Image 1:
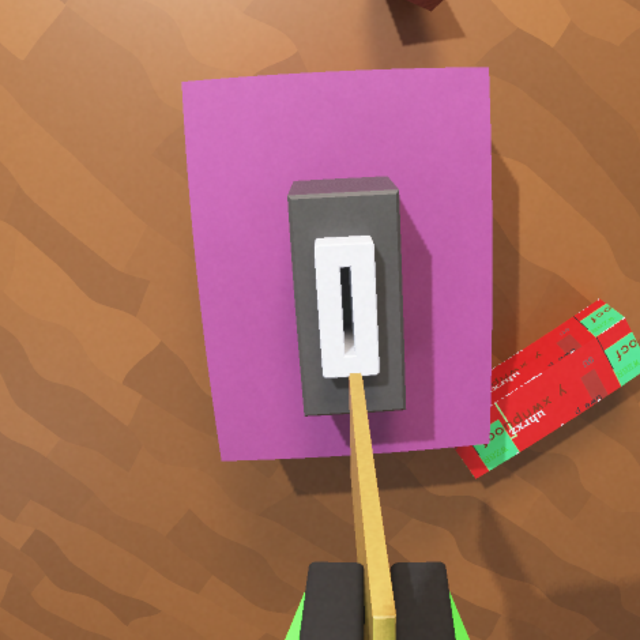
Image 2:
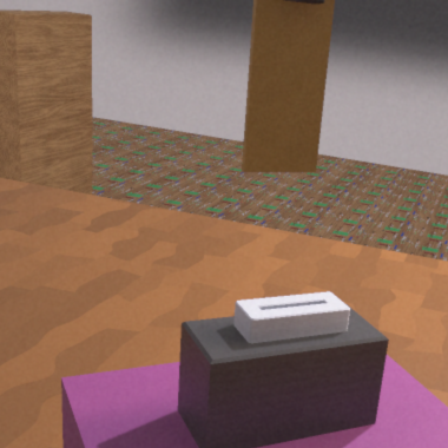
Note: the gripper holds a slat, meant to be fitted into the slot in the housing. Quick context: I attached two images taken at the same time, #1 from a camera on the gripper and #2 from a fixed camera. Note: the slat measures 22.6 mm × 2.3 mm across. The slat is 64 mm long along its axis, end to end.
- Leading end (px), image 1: [355, 426]
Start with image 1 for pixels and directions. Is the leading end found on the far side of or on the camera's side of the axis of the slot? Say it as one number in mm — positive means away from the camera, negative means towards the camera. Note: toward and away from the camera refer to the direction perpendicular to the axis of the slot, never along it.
9.0
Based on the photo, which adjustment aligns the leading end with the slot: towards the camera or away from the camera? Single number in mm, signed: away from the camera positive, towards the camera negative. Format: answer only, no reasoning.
-9.0
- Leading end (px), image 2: [279, 171]
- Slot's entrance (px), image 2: [293, 304]
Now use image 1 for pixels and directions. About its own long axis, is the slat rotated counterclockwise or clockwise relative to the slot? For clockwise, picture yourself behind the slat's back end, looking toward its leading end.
Clockwise
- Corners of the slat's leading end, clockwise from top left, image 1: [348, 372], [361, 372], [362, 476], [350, 477]
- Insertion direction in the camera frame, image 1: [-0.07, -0.22, 0.97]
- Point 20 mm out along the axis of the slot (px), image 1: [350, 340]
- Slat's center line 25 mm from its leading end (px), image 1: [363, 499]
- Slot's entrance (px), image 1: [347, 312]
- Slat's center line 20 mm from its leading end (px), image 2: [285, 102]
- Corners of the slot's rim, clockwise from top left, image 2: [258, 306], [323, 299], [327, 302], [262, 309]
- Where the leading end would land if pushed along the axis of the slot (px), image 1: [348, 346]
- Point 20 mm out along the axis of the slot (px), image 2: [299, 245]
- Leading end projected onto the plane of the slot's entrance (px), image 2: [267, 306]
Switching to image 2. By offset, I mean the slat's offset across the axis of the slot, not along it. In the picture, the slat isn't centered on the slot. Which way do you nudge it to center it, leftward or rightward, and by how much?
Rightward, 8.2 mm
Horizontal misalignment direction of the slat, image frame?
left
